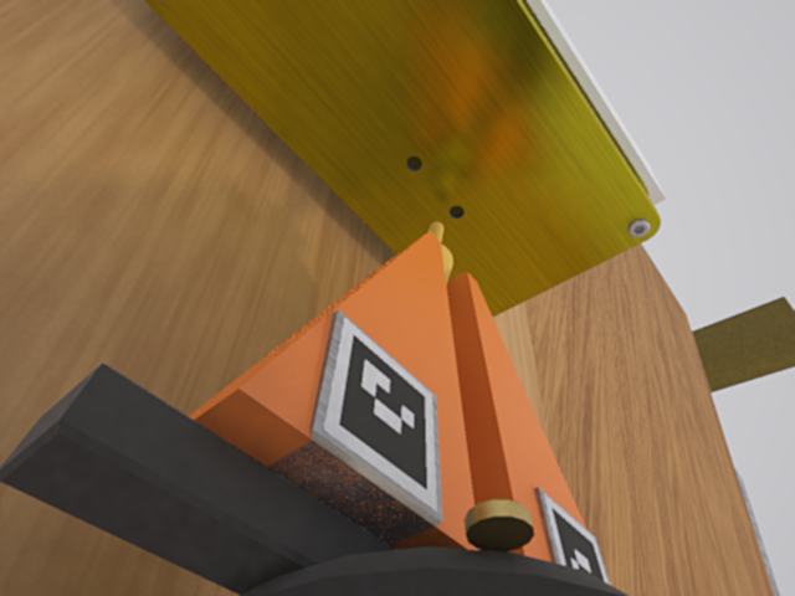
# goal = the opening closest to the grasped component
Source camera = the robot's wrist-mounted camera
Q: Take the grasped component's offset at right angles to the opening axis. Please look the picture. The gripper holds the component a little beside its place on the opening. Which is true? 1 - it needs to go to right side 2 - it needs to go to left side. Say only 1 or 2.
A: 1

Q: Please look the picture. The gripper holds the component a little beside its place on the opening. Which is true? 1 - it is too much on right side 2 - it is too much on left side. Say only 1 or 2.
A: 2
